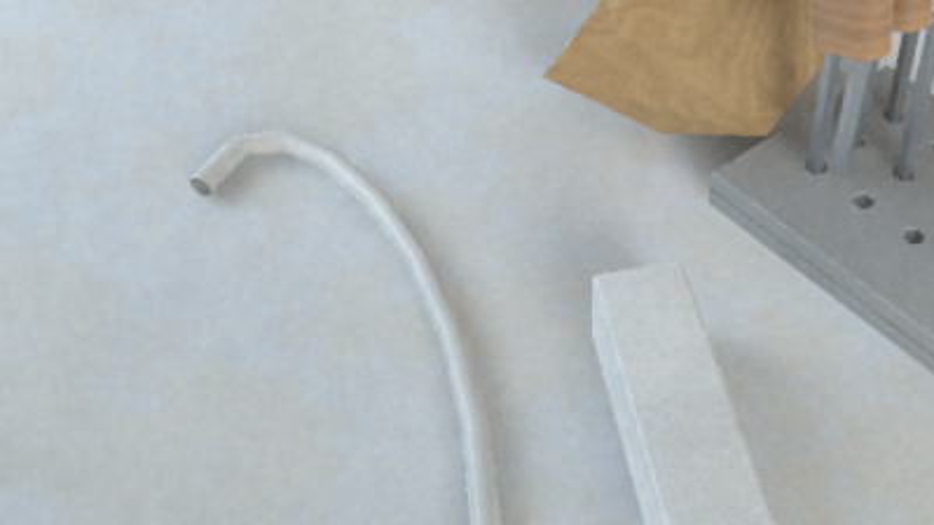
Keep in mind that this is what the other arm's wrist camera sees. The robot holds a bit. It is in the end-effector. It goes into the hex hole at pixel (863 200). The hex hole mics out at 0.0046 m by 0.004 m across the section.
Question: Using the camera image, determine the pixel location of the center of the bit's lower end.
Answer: [838, 171]

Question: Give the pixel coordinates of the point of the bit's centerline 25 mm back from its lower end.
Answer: [858, 79]

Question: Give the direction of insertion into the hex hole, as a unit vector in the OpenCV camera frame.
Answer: [-0.06, 0.70, 0.71]

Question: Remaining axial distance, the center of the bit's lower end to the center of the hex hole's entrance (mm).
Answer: 10.7 mm

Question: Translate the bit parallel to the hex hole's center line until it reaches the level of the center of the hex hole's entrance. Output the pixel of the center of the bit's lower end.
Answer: [831, 209]

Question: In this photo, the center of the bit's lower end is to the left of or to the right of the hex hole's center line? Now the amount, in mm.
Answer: left, 6.1 mm

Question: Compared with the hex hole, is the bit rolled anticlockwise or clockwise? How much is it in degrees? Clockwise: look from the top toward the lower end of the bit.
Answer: Hard to tell from this view: probably between 42° clockwise and 0°. I'd look again from closer, or from another side.

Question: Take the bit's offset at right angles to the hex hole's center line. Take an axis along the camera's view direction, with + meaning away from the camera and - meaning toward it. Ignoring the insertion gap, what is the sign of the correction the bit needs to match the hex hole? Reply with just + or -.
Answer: +

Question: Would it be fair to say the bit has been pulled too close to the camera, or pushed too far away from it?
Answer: pulled

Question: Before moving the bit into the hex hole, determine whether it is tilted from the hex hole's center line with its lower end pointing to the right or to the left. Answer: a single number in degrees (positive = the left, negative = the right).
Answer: +1
